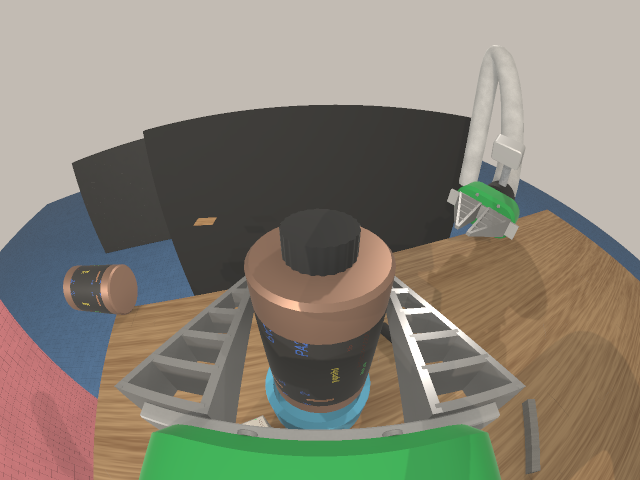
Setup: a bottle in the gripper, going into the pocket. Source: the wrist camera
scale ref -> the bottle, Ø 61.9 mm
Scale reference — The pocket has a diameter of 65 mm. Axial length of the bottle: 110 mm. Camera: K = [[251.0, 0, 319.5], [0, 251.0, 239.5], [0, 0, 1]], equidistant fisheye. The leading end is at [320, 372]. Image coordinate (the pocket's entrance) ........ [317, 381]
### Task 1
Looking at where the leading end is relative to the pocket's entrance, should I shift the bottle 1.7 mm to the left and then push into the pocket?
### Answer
Not yet. Tilt the bottle's upper end 2 degrees toward the viewer, pivoting on its leading end. Then make that move, and slide it straight in.
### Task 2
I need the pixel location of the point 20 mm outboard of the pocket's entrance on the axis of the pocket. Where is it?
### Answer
[317, 369]
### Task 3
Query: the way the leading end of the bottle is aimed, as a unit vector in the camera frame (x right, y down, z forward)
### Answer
[0.00, 0.85, 0.52]
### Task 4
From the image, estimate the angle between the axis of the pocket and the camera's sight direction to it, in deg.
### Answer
24
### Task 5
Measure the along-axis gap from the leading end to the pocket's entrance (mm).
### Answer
16.6
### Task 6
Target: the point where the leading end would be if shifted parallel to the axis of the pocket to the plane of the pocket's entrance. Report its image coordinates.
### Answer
[320, 381]
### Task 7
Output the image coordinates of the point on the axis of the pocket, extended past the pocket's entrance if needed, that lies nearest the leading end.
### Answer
[317, 371]
